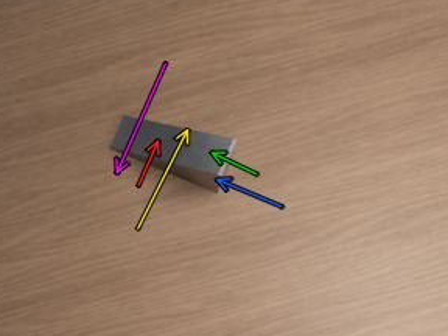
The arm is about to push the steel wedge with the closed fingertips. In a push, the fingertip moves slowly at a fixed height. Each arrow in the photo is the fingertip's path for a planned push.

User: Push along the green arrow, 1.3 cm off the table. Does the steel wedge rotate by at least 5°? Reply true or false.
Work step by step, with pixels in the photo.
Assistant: The push goes from (256, 174) to (212, 152).
In the photo, it goes mostly left.
The center of mass is at (186, 154).
The push's line passes above the center of mass.
Pushing left, above the center of mass, turns it counterclockwise.
Answer: true
